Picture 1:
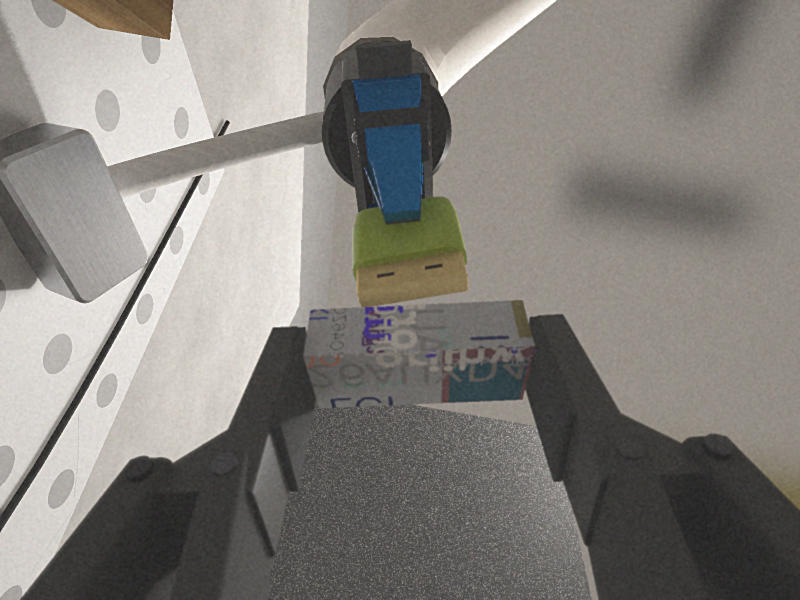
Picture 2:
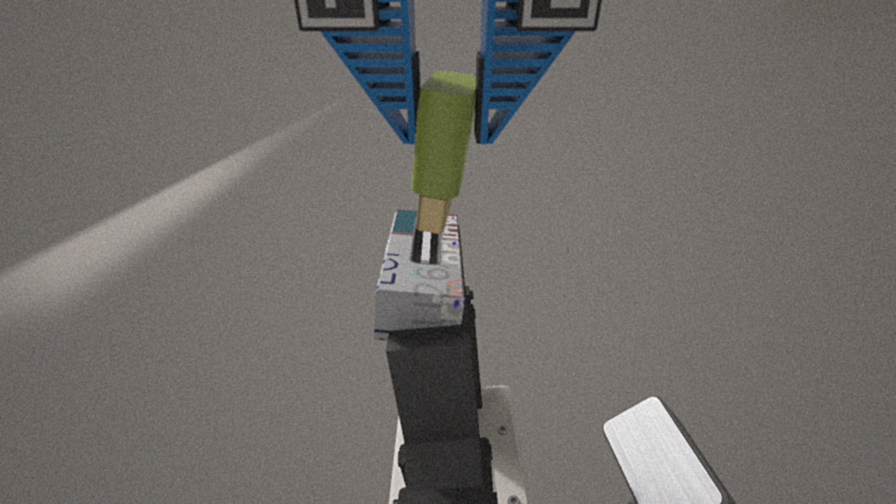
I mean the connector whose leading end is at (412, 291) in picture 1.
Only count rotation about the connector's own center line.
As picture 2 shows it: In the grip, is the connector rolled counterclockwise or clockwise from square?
Clockwise

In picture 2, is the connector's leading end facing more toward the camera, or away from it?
Away
